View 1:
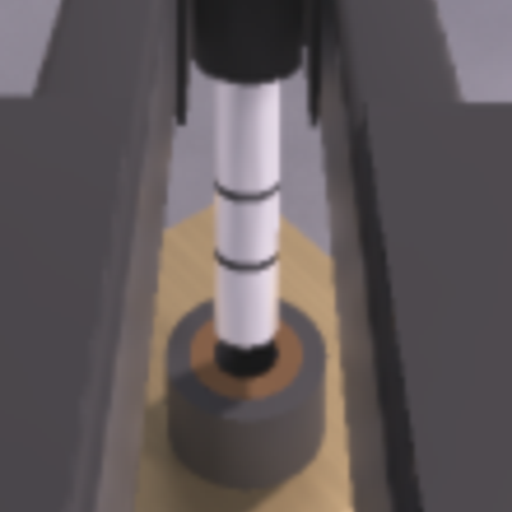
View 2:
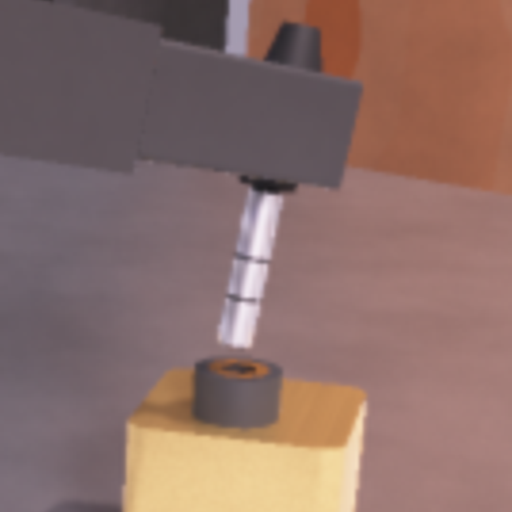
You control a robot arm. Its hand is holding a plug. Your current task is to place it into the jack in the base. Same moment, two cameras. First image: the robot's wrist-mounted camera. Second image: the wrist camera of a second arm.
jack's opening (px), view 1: (246, 353)
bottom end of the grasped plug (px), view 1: (245, 334)
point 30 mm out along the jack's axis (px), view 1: (246, 114)
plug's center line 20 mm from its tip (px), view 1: (247, 153)
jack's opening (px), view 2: (238, 368)
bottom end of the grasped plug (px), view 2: (233, 347)
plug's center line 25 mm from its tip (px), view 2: (261, 214)
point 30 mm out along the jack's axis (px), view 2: (250, 209)
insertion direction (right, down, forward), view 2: [-0.05, 0.92, 0.38]
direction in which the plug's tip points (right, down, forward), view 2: [-0.19, 0.94, 0.28]
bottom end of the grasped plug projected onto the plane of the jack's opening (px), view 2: (231, 369)
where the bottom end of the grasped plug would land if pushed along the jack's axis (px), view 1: (245, 367)

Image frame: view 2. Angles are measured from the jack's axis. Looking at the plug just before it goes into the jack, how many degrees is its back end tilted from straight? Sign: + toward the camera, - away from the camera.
-7°

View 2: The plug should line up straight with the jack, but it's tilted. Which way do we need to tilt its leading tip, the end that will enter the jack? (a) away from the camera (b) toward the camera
a

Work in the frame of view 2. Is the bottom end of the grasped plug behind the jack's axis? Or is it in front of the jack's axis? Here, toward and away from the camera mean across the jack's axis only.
in front

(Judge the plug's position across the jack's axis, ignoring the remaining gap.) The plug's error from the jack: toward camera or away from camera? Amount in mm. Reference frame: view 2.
Toward camera, 1.2 mm.

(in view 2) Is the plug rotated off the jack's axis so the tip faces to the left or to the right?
left

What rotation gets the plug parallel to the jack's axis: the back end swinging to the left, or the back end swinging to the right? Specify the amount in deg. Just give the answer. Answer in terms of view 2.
8° left

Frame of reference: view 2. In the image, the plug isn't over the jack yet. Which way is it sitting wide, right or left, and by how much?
Left, 1.4 mm

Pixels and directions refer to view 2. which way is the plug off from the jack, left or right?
left
